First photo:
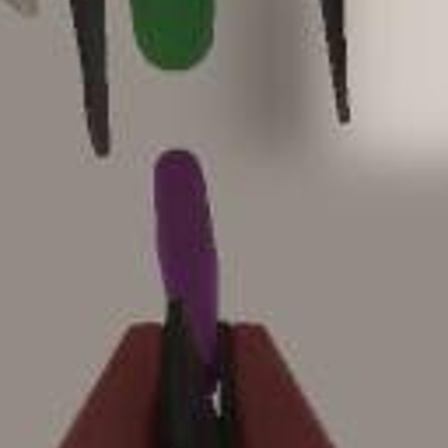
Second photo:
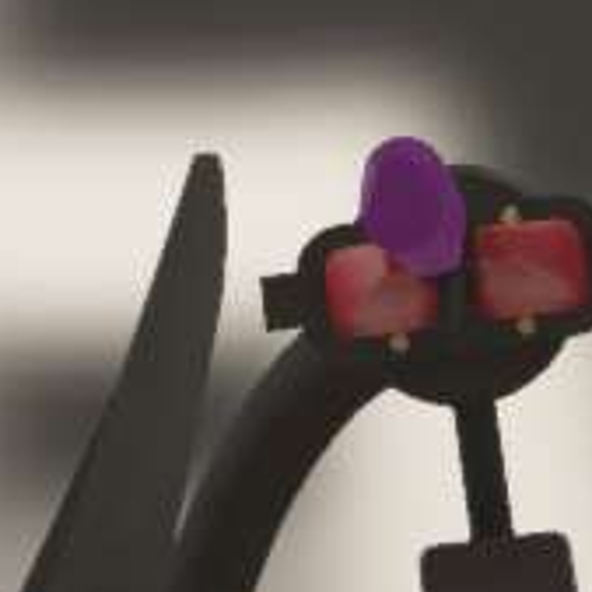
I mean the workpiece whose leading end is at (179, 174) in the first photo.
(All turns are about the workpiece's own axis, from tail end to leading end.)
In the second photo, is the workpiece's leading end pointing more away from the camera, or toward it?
Toward
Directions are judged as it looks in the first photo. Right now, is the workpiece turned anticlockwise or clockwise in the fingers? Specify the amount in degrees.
Anticlockwise, 14.7 deg
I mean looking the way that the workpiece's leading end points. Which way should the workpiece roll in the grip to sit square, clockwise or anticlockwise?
Clockwise
